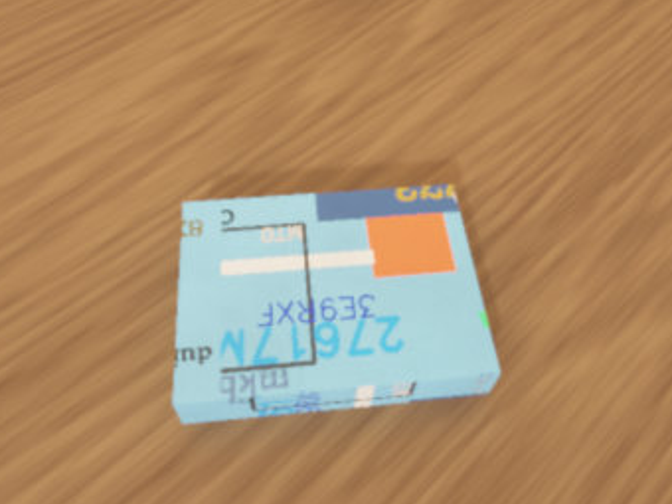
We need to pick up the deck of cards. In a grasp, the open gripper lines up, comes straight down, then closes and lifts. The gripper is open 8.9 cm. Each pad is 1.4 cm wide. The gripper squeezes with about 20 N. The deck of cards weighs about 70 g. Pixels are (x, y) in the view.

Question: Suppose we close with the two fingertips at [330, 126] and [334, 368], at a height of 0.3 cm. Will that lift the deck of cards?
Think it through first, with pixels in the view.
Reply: Way in: a finger hits the deck of cards at [315, 352].
Answer: No.
